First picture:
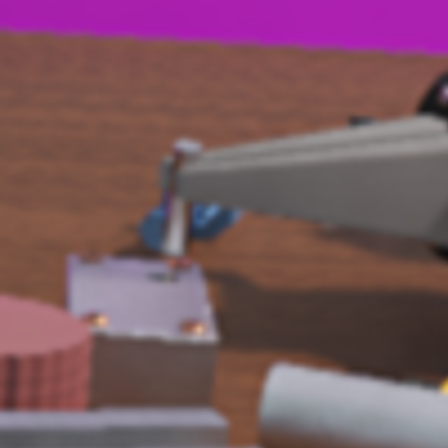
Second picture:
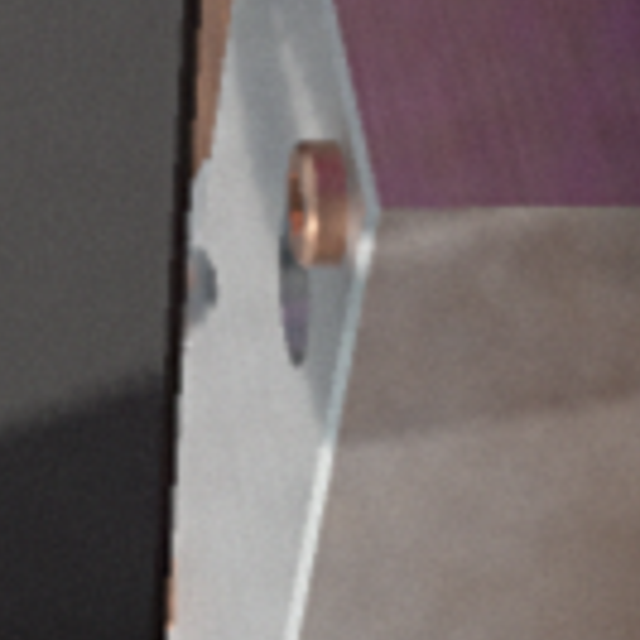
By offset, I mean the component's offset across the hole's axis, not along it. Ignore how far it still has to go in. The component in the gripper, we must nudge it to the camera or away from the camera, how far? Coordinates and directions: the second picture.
Away from the camera, 4 mm.
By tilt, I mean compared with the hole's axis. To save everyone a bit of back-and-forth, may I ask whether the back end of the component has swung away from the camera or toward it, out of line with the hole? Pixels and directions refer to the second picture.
Away
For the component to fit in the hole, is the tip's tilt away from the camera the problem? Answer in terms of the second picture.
No
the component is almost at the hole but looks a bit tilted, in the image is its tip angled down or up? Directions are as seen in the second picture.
its tip is angled up.
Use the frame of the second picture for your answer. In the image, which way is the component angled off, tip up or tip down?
Tip up
